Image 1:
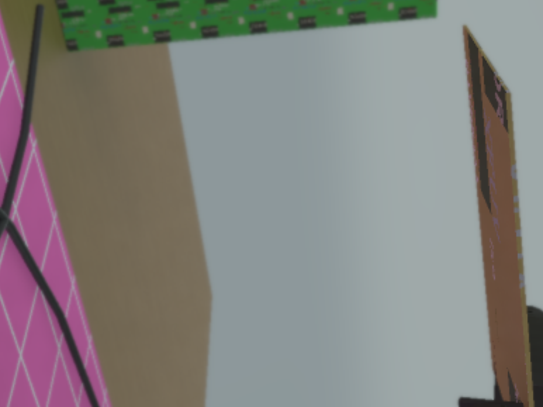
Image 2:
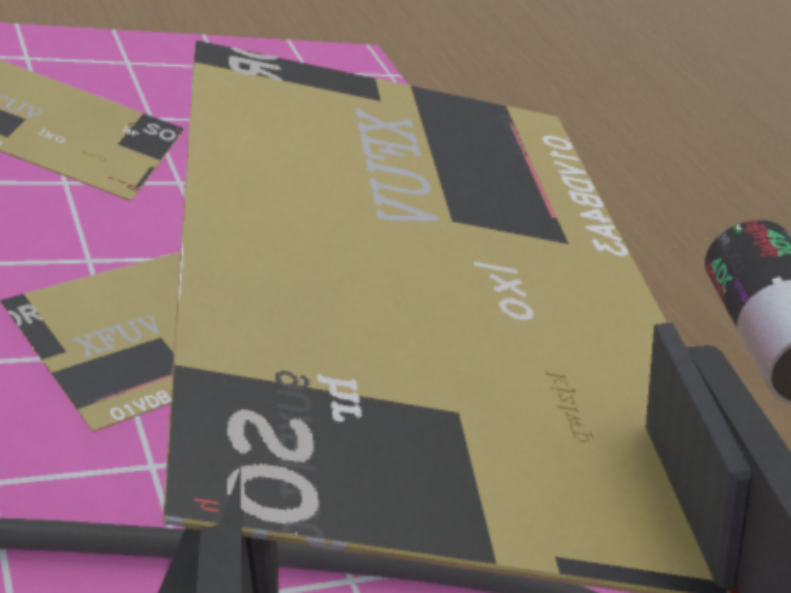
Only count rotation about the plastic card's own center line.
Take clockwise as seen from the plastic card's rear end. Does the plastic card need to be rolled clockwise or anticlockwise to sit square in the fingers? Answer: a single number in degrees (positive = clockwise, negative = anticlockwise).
-19.2
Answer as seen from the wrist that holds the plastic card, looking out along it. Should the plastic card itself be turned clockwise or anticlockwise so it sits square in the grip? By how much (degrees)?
anticlockwise, 19.2°
